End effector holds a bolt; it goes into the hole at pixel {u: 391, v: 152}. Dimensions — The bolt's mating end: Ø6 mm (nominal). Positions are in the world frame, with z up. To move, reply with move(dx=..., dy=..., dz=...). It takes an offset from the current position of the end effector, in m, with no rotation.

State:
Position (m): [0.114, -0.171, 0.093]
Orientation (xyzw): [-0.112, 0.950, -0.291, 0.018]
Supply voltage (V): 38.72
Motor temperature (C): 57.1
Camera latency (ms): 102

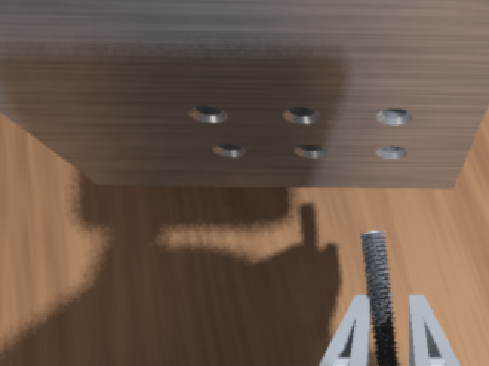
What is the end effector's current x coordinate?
0.114 m
